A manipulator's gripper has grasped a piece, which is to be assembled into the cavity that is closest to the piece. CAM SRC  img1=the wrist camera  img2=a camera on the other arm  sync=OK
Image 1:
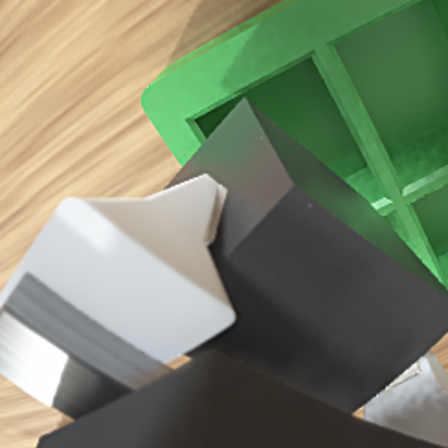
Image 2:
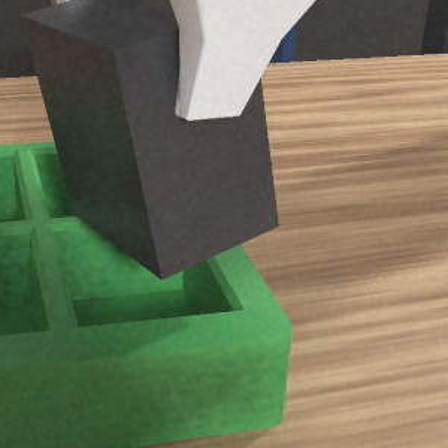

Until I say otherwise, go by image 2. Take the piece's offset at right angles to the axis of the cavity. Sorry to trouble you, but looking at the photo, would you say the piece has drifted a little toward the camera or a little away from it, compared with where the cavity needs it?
away
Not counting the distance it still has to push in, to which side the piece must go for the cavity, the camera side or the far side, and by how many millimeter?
To the camera side, 2.2 mm.
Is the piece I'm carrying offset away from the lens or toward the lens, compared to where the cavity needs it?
It's offset away from the lens.
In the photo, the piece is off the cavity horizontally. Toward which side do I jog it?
The left side
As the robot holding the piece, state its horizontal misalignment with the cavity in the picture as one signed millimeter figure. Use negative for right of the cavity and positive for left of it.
-9.8 mm
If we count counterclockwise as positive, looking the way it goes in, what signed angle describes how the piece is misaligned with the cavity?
18°
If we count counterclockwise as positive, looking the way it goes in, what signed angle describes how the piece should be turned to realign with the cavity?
-18°
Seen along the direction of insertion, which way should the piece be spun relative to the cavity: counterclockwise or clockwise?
It should be spun clockwise.
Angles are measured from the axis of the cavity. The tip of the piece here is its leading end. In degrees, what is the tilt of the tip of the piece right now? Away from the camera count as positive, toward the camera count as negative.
+2°
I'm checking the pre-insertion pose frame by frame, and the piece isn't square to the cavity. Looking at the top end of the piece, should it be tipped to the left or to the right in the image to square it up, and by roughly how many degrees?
To the right, about 11°
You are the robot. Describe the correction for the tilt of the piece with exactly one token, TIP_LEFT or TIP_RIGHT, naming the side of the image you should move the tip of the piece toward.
TIP_LEFT
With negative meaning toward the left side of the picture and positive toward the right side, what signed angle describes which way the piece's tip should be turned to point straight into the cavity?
-11°
